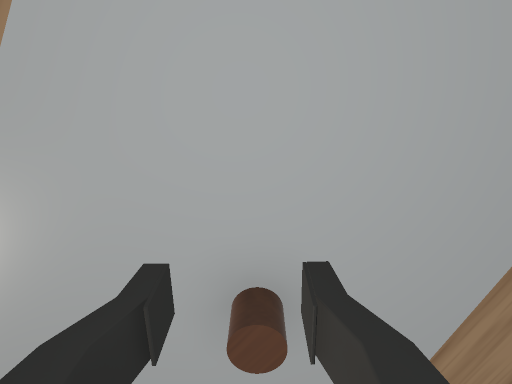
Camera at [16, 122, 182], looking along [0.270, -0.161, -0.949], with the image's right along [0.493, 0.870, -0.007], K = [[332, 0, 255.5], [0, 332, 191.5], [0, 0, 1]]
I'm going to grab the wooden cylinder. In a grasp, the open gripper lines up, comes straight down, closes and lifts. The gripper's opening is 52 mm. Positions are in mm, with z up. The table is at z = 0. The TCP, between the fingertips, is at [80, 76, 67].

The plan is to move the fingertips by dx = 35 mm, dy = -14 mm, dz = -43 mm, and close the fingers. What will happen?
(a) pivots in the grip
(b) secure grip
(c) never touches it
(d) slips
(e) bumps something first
d

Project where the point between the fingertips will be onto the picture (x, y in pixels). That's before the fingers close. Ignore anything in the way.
[251, 299]
